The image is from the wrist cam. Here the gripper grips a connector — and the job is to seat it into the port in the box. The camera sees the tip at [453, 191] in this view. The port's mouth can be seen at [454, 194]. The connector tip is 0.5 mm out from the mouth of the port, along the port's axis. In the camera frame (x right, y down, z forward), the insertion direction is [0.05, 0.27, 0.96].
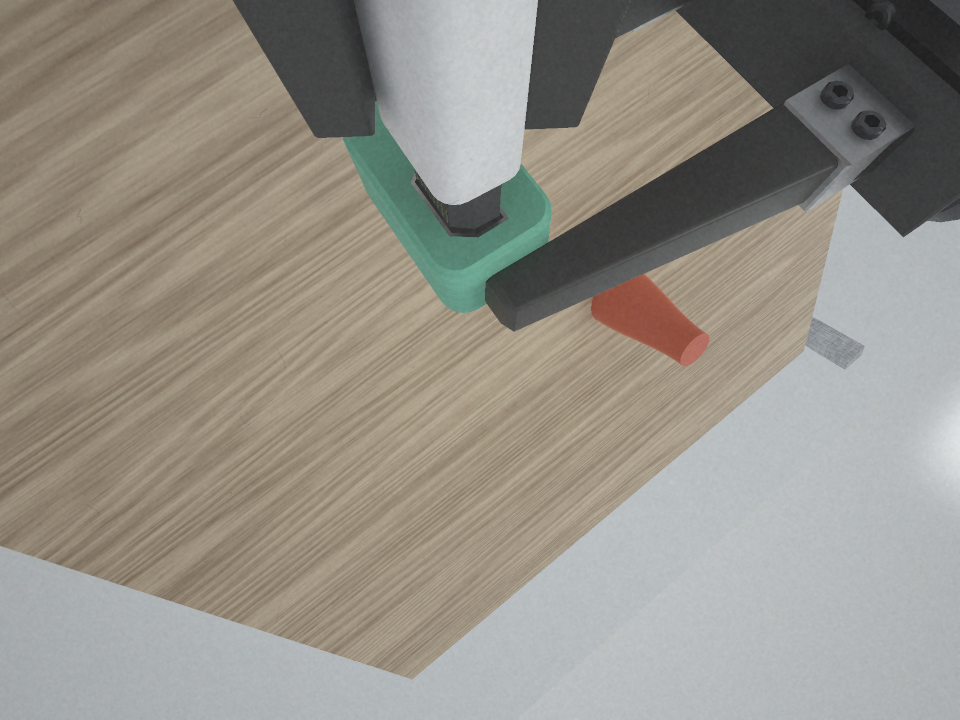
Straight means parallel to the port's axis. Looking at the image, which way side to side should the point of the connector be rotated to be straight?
Right
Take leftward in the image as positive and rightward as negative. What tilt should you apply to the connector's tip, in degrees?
-3.9°
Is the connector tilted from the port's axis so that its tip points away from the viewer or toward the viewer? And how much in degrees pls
1.9 degrees toward
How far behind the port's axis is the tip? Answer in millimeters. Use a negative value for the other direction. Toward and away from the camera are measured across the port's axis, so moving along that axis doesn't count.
0.2
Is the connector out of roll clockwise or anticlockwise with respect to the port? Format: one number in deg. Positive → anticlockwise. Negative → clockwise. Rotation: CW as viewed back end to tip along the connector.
-1.5
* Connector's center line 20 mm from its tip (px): [446, 98]
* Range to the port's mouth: 9.6 cm
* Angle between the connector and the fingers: 0.0 degrees
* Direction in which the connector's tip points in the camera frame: [-0.01, 0.31, 0.95]
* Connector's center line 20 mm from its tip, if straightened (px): [437, 103]
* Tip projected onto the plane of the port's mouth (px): [453, 193]
